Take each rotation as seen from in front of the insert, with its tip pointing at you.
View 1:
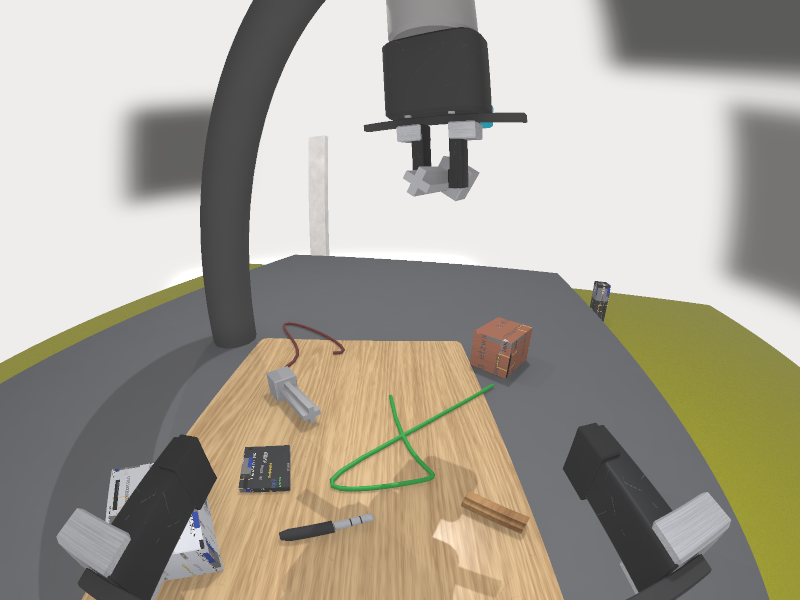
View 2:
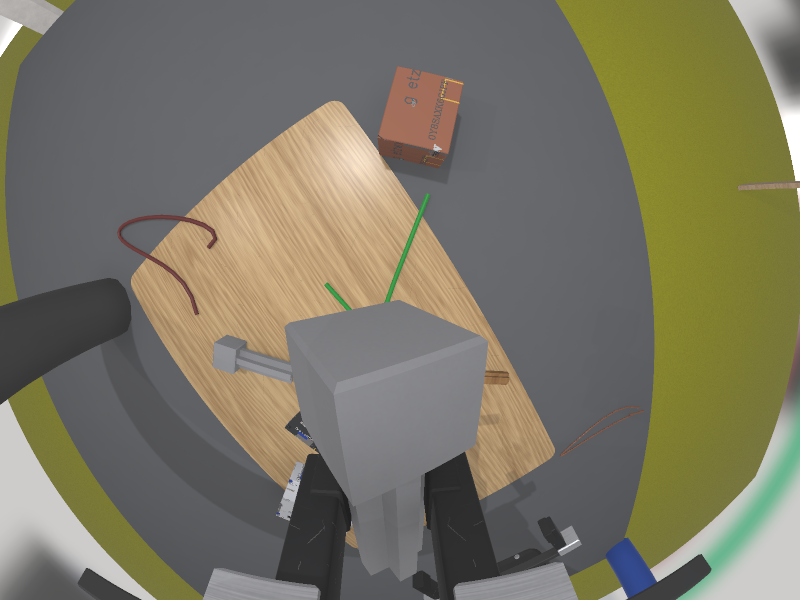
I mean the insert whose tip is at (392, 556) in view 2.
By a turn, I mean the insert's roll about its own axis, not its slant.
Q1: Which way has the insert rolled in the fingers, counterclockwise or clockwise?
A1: Clockwise
